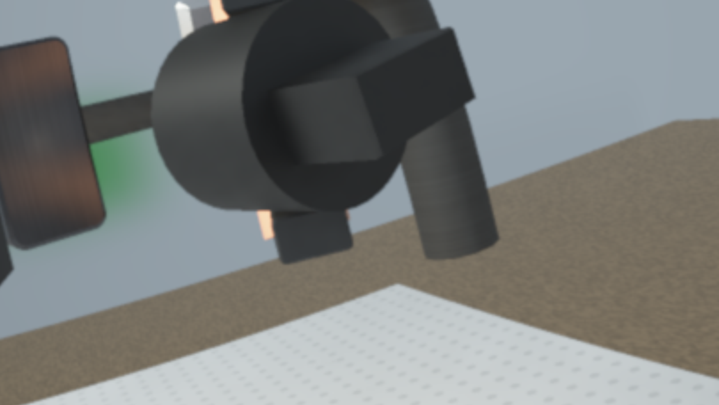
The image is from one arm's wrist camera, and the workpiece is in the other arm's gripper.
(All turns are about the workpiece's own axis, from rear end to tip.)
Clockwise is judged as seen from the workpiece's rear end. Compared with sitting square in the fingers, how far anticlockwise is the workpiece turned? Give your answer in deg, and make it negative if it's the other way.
-9

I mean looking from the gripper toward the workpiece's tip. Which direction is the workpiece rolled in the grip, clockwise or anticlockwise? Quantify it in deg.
9° clockwise

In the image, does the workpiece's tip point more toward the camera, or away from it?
toward

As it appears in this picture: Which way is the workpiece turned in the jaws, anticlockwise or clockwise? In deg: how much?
9° anticlockwise

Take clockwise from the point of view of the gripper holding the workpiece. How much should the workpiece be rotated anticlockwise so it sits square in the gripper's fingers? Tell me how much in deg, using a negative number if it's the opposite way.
+9
